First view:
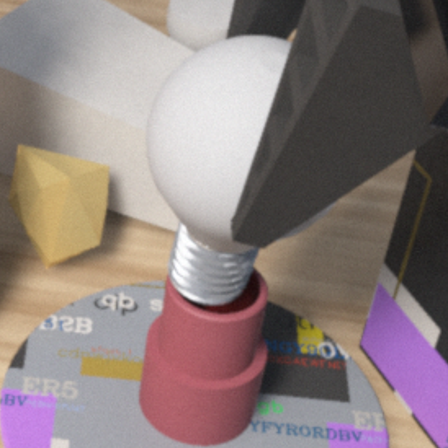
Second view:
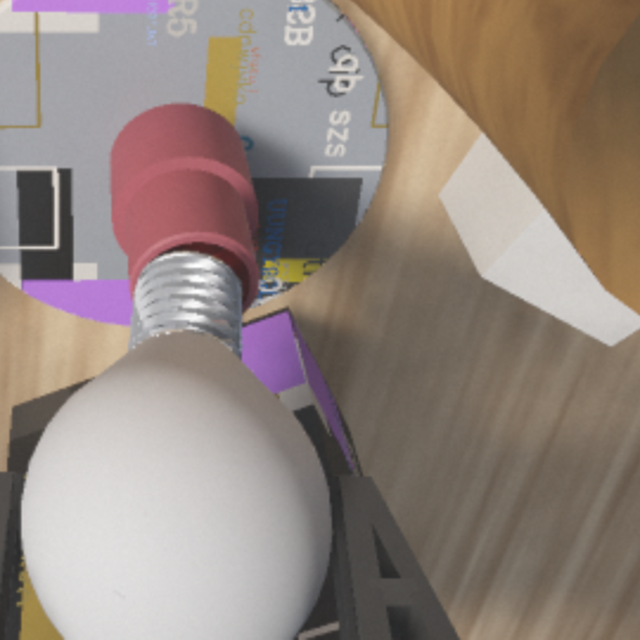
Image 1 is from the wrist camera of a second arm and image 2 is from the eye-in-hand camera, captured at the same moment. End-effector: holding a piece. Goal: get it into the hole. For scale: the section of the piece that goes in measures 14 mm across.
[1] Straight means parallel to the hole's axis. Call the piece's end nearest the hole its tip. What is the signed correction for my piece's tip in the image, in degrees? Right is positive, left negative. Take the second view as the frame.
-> -8°
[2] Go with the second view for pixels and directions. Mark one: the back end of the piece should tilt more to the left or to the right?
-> right
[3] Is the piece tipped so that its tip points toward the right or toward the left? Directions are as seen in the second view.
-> Its tip points toward the right.
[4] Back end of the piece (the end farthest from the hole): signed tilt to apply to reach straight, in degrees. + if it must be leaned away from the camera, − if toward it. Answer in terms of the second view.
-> -4°
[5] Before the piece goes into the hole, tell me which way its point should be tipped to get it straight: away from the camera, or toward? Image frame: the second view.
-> Away
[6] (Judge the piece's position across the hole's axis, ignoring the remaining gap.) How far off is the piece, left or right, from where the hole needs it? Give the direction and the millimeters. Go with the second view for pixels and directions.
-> 1 mm left
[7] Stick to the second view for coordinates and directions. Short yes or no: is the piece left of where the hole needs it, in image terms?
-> Yes
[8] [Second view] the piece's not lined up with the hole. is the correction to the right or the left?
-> to the right
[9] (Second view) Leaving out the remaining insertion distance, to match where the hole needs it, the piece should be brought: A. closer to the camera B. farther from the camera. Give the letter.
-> B
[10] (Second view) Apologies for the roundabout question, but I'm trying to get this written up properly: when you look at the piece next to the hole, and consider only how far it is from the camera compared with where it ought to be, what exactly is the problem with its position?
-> It's too close to the camera
